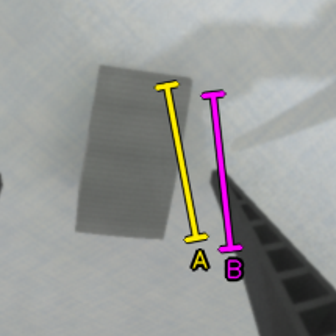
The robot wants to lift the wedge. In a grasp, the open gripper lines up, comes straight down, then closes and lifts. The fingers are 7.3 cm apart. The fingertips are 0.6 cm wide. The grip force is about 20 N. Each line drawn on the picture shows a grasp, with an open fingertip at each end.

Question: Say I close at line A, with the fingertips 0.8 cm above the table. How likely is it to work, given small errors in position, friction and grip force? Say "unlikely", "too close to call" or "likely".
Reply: unlikely
